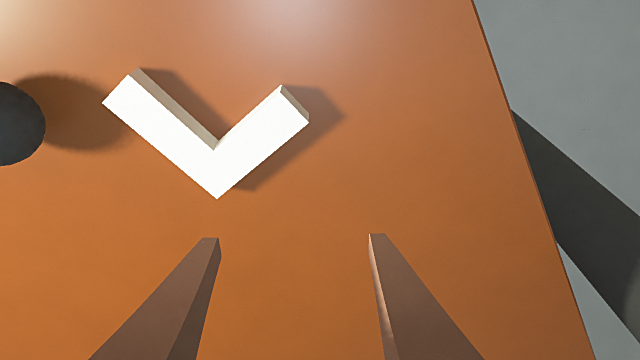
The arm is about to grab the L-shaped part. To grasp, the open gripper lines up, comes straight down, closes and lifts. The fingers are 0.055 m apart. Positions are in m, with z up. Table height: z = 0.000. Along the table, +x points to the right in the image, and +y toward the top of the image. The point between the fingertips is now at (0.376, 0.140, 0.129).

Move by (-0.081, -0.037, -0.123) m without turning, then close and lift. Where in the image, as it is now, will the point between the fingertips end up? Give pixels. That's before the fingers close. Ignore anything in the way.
(183, 171)

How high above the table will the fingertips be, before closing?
0.005 m

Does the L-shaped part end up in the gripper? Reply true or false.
false
